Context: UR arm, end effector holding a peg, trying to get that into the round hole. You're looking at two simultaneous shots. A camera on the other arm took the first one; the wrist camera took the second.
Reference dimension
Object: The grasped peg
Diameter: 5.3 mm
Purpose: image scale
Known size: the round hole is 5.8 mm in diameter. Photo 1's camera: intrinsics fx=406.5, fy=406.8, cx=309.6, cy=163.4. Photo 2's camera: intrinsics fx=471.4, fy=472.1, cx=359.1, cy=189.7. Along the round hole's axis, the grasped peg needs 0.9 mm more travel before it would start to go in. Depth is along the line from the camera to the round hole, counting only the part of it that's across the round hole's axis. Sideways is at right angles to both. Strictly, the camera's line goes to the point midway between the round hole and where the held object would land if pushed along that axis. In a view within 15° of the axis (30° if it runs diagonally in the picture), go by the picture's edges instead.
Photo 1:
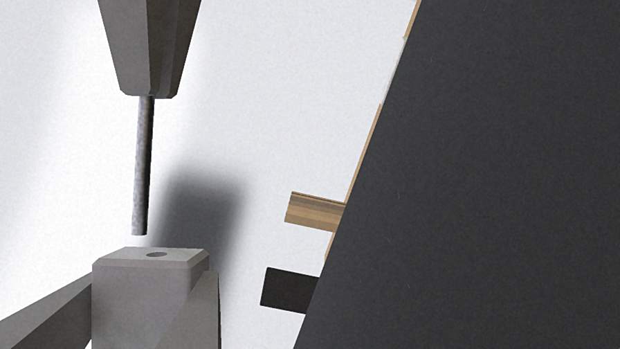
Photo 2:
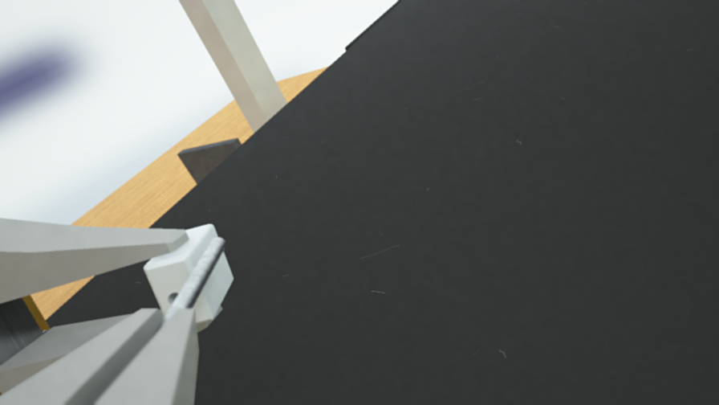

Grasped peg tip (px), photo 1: (138, 234)
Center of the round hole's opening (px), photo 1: (157, 254)
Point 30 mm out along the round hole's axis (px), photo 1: (157, 149)
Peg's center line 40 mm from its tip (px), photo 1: (145, 117)
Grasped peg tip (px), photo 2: (218, 244)
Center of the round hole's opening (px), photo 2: (176, 299)
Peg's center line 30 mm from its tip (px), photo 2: (192, 288)
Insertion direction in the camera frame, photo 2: [-0.02, -0.27, 0.96]
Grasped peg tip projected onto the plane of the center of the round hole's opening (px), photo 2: (219, 243)
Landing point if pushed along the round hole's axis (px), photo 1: (138, 236)

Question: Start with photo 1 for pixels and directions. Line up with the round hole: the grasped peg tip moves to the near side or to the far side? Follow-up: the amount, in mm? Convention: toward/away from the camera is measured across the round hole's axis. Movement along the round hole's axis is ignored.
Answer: Near side, 28 mm

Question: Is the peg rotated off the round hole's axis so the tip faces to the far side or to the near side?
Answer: Far side

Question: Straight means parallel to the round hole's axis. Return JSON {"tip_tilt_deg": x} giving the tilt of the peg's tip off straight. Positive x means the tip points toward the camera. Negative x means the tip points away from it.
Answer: {"tip_tilt_deg": -2}

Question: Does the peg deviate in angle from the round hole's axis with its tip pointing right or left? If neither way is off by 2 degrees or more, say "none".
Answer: Left

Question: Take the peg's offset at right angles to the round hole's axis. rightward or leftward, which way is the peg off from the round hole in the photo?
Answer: leftward

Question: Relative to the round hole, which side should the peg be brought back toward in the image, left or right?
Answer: Right

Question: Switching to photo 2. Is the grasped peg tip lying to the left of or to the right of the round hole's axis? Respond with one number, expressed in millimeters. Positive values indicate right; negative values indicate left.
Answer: 1
